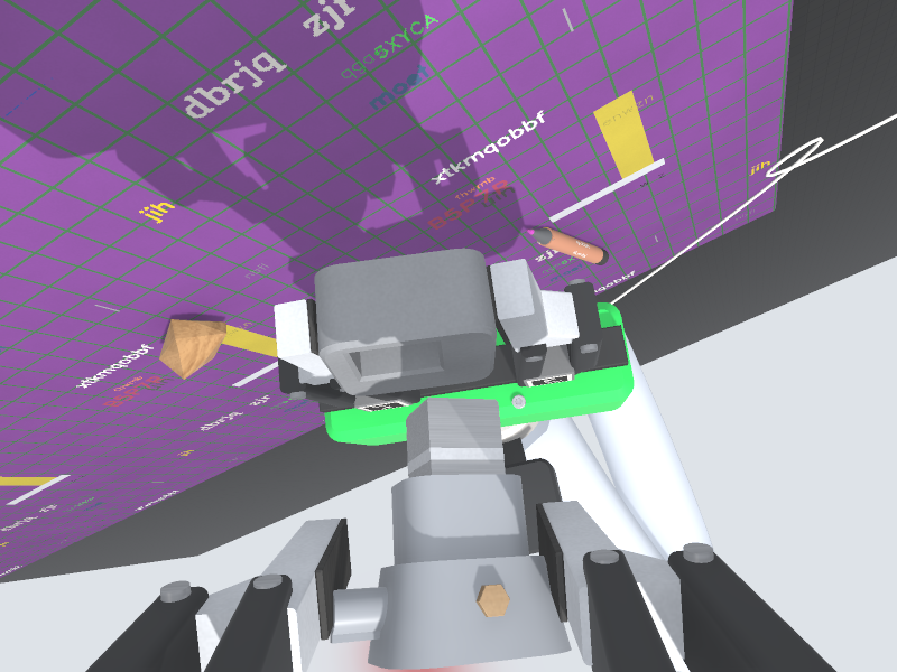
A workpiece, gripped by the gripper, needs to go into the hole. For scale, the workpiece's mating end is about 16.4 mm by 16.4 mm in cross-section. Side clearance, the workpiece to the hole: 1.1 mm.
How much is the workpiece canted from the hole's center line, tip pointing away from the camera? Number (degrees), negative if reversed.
0

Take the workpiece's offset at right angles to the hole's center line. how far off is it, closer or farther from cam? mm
farther, 6.7 mm

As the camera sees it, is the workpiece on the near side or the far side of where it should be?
the far side

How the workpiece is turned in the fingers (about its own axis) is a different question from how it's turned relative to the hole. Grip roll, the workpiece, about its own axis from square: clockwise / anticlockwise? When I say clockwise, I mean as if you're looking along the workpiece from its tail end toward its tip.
clockwise

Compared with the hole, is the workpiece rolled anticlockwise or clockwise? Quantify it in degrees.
clockwise, 22 degrees

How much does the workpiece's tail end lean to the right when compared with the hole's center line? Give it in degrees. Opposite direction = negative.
-3

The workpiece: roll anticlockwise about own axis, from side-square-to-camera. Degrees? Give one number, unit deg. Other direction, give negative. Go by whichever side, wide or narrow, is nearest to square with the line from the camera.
-21
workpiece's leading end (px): [450, 407]
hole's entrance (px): [397, 362]
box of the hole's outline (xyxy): [347, 342, 441, 380]
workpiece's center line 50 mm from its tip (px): [467, 651]
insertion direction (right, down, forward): [-0.13, -0.93, 0.36]

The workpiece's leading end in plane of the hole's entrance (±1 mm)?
no
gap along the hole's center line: 10.0 mm
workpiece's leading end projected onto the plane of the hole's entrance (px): [445, 366]
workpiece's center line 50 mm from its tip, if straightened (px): [482, 649]
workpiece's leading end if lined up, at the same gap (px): [401, 406]
